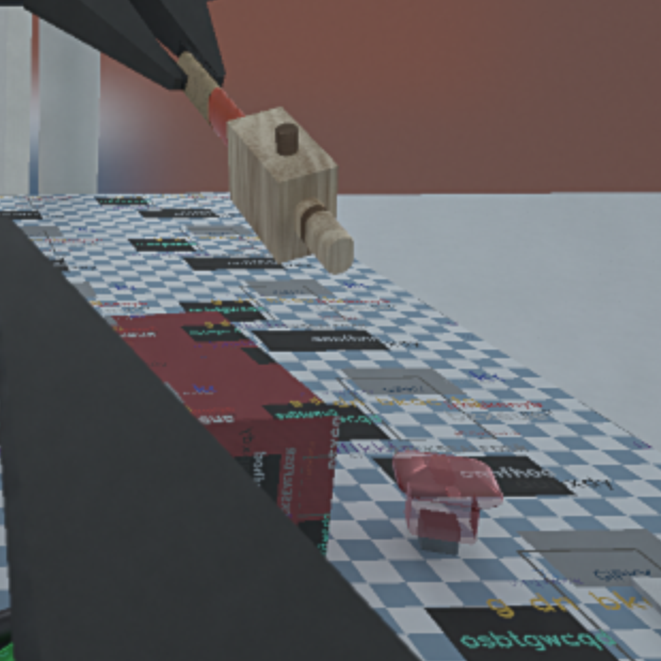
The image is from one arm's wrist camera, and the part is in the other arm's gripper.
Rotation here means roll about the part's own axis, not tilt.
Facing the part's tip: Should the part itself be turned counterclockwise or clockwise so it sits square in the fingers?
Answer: clockwise

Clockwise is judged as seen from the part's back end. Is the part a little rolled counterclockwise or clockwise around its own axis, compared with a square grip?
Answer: clockwise

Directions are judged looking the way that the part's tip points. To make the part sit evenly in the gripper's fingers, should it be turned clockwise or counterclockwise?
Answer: counterclockwise

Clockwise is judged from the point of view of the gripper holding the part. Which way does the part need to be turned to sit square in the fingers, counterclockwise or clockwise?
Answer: counterclockwise
